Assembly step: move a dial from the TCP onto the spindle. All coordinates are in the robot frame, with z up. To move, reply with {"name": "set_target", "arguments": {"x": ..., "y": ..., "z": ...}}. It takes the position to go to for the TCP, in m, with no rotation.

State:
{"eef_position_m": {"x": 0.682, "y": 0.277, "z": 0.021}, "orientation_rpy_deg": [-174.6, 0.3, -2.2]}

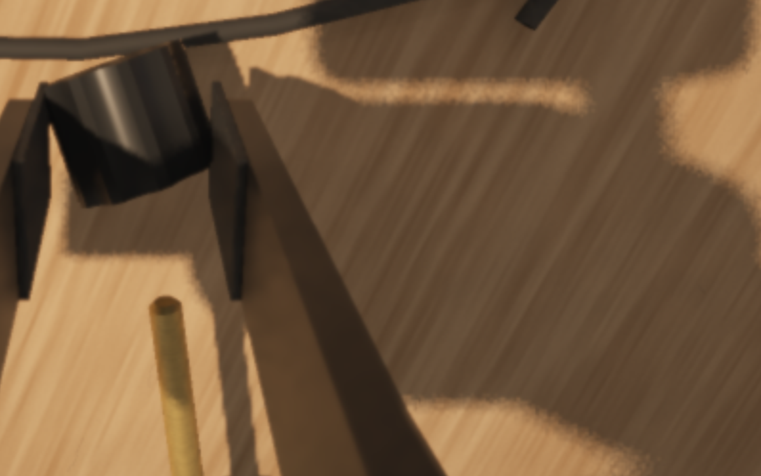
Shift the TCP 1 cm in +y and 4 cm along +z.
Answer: {"name": "set_target", "arguments": {"x": 0.682, "y": 0.287, "z": 0.061}}
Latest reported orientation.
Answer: [-174.6, 0.3, -2.2]
